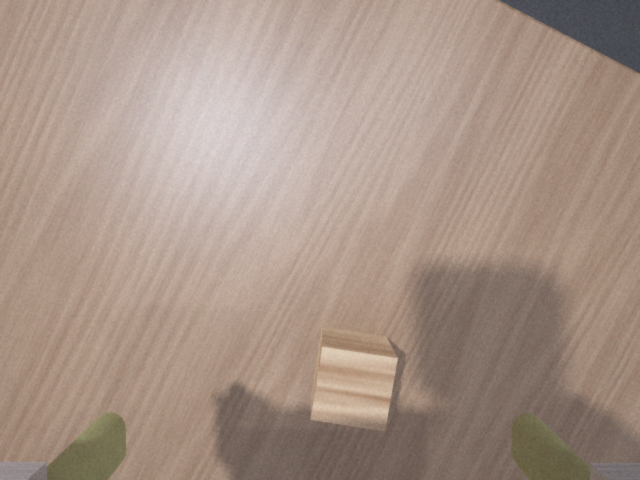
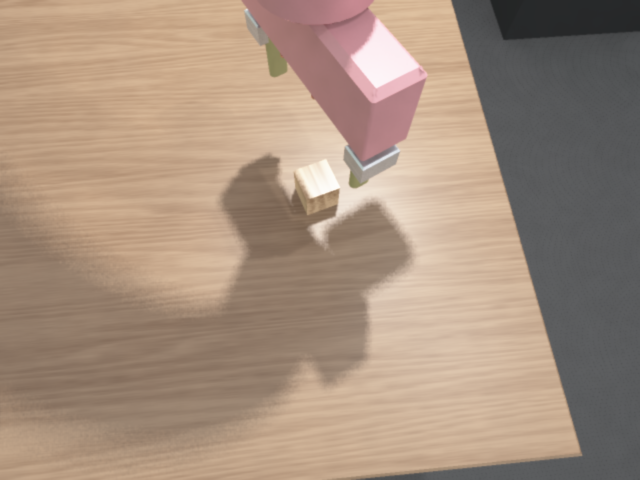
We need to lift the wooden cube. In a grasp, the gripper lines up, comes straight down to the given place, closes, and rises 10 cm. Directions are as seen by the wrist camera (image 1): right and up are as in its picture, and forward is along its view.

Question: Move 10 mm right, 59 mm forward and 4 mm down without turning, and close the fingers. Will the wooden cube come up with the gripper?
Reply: Yes.

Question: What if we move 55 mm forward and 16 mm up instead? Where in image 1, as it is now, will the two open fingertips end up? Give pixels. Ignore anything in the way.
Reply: (191, 330) and (447, 330)
